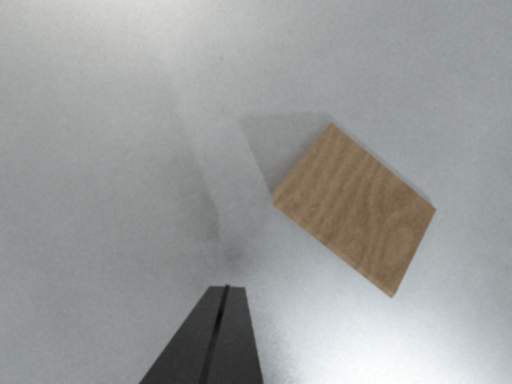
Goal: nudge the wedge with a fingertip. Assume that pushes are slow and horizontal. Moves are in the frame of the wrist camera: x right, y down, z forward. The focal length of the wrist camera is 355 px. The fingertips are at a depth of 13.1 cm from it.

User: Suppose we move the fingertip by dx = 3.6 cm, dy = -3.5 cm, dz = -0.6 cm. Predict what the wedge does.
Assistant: It slides, and turns clockwise by about 30° (seen from above).
